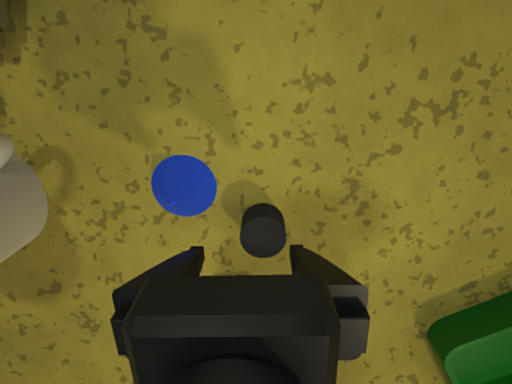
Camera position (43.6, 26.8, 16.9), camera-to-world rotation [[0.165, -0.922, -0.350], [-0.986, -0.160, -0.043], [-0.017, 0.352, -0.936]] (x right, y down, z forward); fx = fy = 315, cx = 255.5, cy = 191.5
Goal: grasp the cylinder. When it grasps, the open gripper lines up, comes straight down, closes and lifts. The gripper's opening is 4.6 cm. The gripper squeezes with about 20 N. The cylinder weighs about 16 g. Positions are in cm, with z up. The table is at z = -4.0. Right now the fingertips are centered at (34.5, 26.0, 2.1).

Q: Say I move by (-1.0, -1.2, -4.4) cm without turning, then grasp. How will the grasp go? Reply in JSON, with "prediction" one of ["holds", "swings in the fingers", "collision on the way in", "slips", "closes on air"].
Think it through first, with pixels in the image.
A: Open fingertips: (231, 234) and (298, 233)
Their height above the table: 1.7 cm
Way in: clear.
The fingers overlap it by 0.6 cm from their tips.
Width at the pads: 3.0 cm
Once gripped, the pads press on it head-on.
Weight: about 16 g
Center of mass: (262, 229), 0.0 cm horizontally from the middle of where it's gripped
The pads can hold that.
Answer: {"prediction": "holds"}

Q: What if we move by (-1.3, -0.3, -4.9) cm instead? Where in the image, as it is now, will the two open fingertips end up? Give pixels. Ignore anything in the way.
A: (218, 232) and (283, 230)

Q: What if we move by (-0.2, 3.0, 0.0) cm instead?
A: (149, 246) and (234, 245)

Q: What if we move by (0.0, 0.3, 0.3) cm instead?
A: (198, 255) and (284, 253)

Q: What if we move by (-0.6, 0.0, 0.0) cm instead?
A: (203, 262) and (287, 261)

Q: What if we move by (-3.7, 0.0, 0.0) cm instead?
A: (197, 306) and (276, 305)

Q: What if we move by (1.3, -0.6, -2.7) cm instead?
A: (223, 212) and (299, 211)

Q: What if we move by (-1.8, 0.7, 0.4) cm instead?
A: (186, 282) and (270, 281)
